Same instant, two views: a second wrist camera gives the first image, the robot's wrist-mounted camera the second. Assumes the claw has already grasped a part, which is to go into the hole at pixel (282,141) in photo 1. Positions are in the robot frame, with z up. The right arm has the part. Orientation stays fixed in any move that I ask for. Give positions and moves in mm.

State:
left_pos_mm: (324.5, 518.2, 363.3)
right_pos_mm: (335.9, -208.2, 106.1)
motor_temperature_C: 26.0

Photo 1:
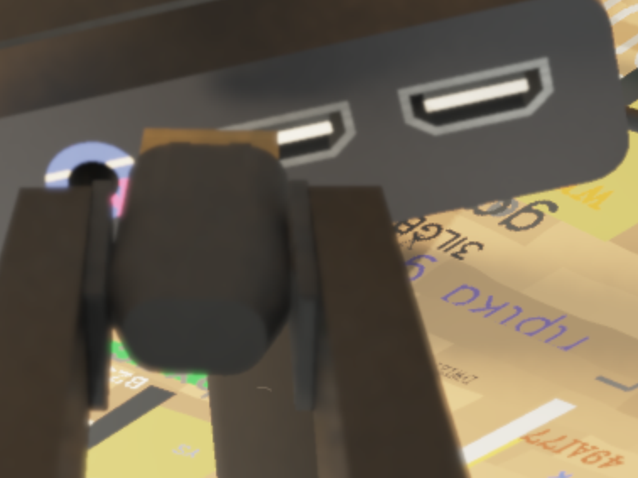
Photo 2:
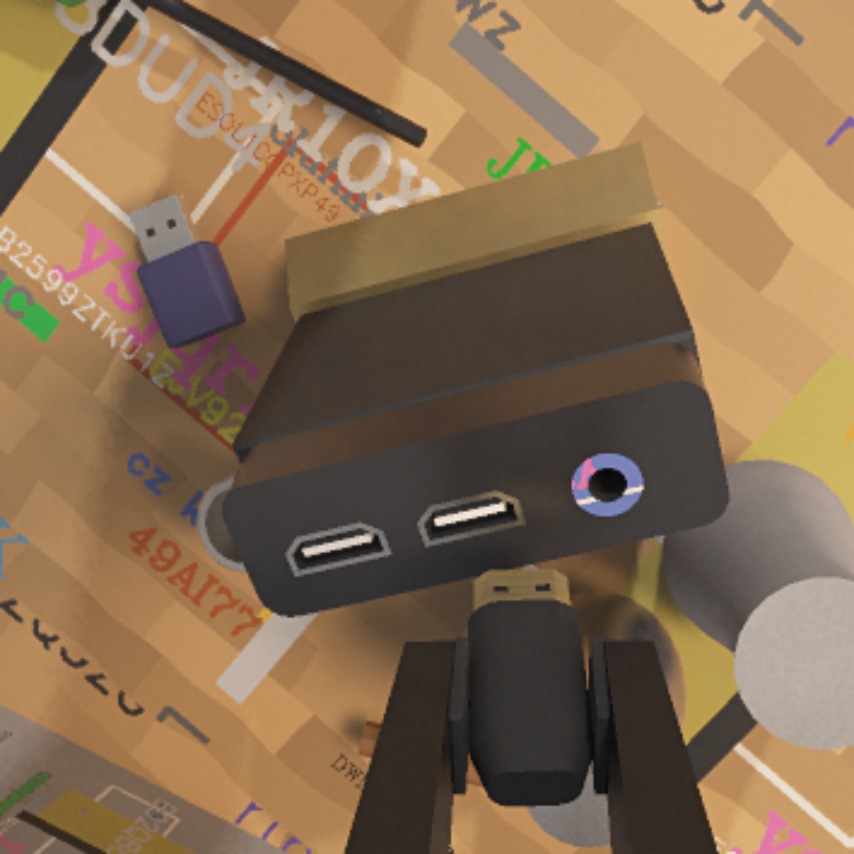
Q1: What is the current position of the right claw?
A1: (335.9, -208.2, 106.1)
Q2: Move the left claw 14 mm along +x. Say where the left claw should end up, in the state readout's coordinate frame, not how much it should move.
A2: (338.5, 518.2, 363.3)
